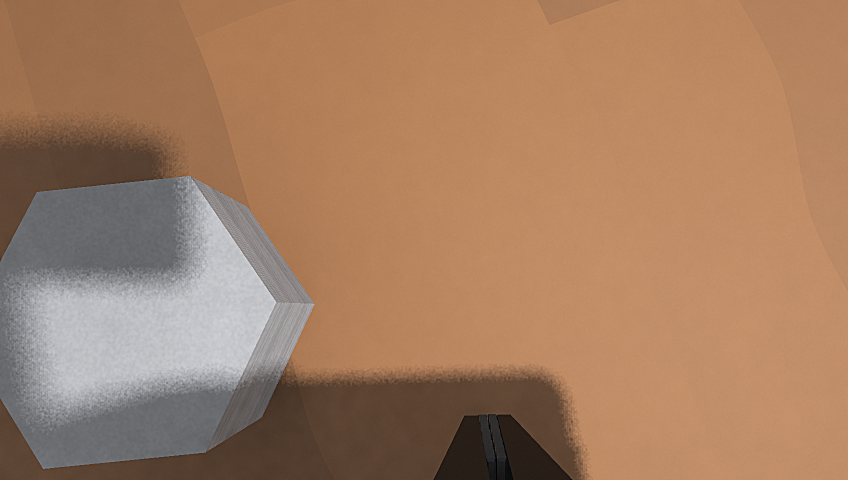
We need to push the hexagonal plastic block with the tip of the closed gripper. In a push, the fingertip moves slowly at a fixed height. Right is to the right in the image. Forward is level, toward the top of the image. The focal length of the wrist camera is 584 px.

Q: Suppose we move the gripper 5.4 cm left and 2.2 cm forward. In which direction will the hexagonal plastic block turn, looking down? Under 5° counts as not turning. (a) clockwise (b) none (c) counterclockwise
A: b
